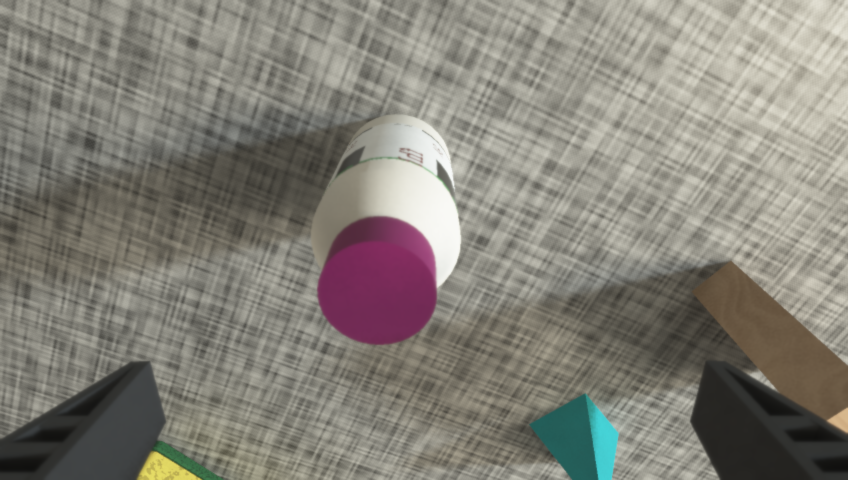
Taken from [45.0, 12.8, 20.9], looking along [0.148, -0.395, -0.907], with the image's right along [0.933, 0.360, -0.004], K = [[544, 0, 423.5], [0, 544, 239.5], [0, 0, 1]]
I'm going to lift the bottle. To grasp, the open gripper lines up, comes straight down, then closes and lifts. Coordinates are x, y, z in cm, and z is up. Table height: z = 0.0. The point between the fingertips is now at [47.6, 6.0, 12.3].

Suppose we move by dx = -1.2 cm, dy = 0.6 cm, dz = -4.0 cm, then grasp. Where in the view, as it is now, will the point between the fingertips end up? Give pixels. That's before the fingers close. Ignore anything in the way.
[392, 255]

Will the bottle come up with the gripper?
Yes

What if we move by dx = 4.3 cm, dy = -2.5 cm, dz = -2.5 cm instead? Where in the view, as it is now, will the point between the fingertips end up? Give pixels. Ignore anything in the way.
[540, 441]

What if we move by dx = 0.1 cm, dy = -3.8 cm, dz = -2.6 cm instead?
[378, 431]

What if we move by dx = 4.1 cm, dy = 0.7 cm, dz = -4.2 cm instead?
[574, 313]

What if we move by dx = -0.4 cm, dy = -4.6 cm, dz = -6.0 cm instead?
[366, 367]

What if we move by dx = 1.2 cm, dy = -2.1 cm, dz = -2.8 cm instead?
[442, 391]

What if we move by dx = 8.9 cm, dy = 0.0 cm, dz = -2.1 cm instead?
[745, 434]
